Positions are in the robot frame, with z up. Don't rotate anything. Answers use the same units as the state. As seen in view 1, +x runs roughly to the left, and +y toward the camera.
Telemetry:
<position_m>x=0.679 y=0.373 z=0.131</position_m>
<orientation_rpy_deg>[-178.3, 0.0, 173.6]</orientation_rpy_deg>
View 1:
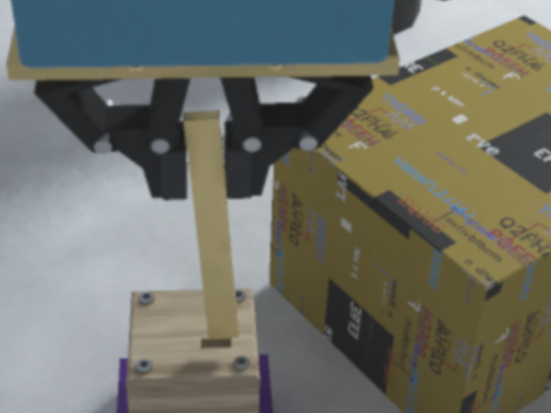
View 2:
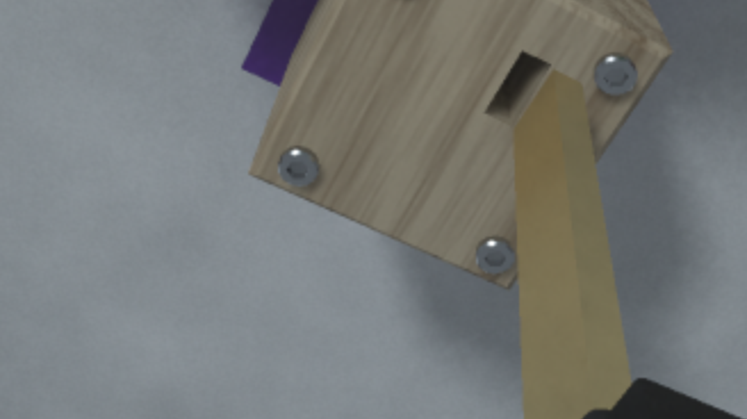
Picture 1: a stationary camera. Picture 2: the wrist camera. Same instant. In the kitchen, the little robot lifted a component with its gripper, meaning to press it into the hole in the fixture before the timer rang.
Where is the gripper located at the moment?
x=0.679 y=0.373 z=0.131
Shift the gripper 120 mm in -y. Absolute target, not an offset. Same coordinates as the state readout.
x=0.679 y=0.253 z=0.131
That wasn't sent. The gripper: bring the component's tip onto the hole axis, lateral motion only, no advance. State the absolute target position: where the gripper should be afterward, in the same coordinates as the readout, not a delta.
x=0.681 y=0.370 z=0.131
